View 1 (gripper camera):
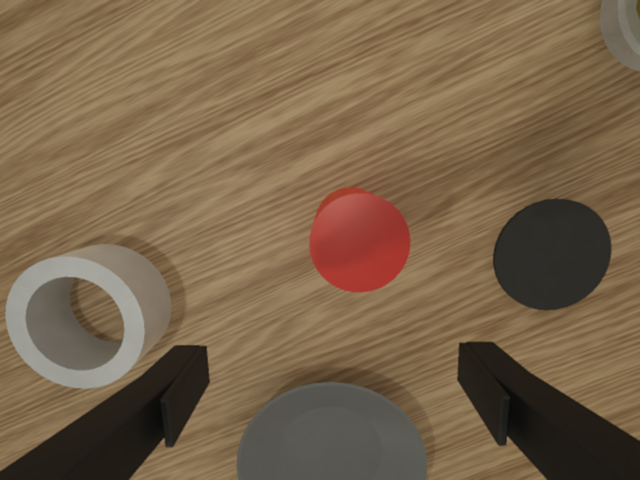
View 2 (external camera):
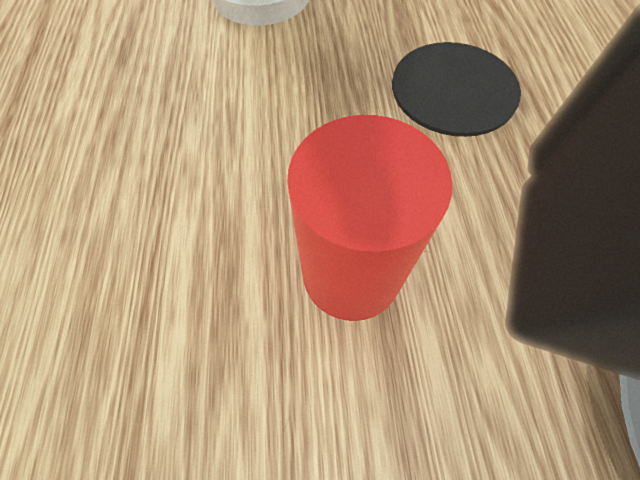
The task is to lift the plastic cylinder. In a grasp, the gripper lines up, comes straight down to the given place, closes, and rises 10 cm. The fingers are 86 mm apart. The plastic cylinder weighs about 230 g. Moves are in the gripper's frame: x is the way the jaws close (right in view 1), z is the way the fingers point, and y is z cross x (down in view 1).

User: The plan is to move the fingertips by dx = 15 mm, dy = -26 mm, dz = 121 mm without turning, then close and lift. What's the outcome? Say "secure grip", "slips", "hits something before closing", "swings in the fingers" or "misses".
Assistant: secure grip

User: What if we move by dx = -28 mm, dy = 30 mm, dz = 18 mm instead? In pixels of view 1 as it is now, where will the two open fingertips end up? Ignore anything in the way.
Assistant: (161, 410) and (370, 408)

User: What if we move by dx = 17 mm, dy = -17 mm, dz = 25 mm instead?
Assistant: (266, 293) and (479, 290)

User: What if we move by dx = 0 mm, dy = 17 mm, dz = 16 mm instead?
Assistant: (224, 382) and (441, 380)
